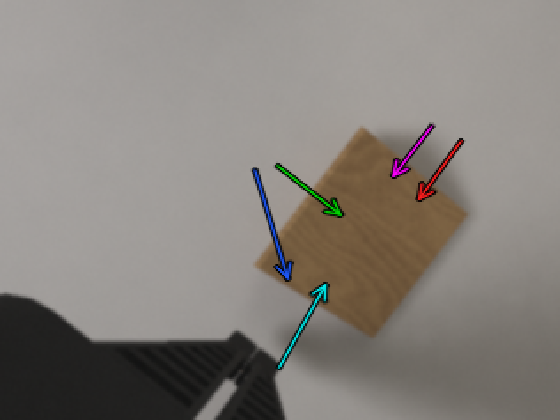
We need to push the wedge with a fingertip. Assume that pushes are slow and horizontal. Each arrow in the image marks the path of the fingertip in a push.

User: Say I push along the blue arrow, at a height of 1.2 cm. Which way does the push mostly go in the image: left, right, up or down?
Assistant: down

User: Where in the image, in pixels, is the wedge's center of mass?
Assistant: [353, 225]

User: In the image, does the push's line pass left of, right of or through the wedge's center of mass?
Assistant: Left of it

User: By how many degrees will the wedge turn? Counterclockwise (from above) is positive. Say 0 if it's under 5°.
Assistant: 28
